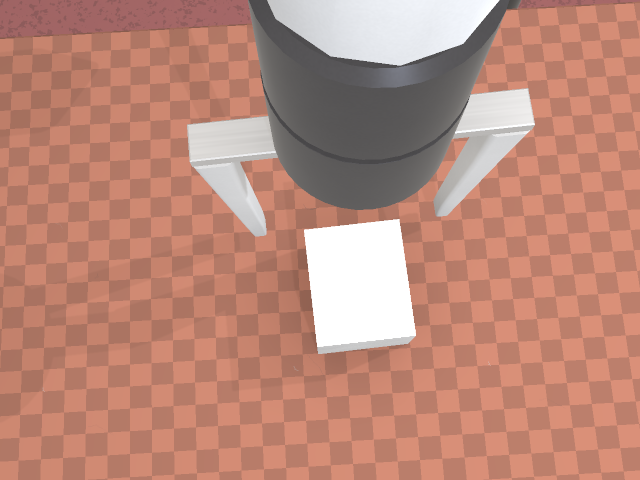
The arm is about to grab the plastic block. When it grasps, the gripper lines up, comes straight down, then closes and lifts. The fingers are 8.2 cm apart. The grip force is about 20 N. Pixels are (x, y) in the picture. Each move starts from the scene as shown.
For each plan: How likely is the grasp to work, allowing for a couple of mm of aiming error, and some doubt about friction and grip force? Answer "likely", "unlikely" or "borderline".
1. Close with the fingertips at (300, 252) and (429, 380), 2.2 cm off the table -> unlikely
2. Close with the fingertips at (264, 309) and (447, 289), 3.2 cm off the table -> borderline
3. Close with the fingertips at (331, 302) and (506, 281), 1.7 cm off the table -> unlikely
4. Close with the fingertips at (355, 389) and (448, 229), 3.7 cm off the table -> unlikely
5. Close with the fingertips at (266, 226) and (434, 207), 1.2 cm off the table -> unlikely
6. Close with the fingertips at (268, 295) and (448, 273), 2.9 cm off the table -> likely
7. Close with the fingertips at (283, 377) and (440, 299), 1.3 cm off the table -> unlikely
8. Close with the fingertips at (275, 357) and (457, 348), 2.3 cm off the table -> unlikely
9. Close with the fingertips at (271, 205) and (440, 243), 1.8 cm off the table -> unlikely
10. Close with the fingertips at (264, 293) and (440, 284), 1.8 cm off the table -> likely
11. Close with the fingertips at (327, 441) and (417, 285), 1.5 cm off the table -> unlikely
